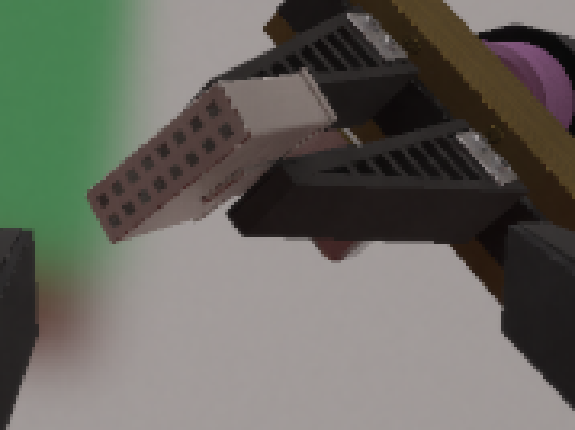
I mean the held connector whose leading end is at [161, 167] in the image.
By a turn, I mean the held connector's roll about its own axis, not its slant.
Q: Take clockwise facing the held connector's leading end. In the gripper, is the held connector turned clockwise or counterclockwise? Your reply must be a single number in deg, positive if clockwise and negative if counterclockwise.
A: 9
